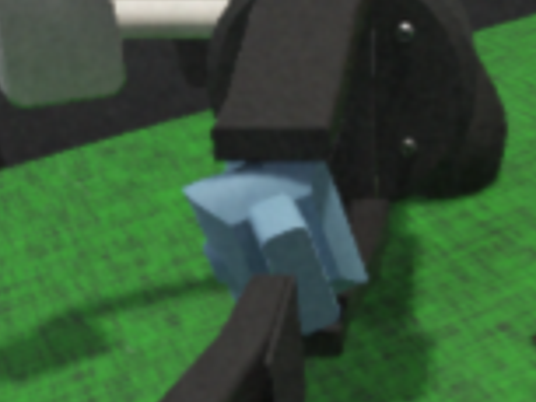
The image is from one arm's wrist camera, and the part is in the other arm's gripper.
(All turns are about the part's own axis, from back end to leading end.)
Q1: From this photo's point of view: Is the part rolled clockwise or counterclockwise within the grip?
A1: counterclockwise

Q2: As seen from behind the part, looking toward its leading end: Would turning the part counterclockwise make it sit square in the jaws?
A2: yes
